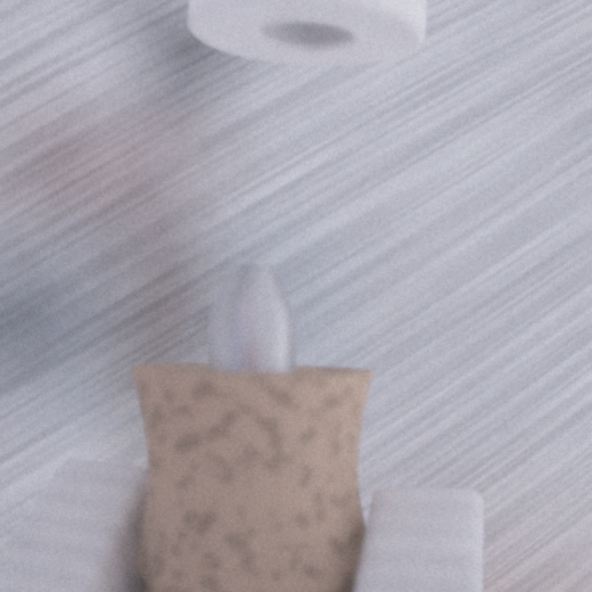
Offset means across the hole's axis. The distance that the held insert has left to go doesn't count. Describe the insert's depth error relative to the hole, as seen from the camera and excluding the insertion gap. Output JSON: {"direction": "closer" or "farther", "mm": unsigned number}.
{"direction": "farther", "mm": 2.9}

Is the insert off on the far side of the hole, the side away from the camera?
Yes

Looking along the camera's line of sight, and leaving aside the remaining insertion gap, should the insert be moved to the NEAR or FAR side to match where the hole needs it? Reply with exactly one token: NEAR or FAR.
NEAR

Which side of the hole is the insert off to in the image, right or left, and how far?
Left, 3.2 mm

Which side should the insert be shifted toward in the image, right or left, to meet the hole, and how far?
Right, 3.2 mm

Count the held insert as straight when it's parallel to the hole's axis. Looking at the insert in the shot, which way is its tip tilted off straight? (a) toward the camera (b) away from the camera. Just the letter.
b

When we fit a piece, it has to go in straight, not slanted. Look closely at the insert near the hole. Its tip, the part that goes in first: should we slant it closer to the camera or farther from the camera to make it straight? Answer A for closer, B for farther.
A

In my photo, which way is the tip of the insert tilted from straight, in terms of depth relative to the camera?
Away from the camera
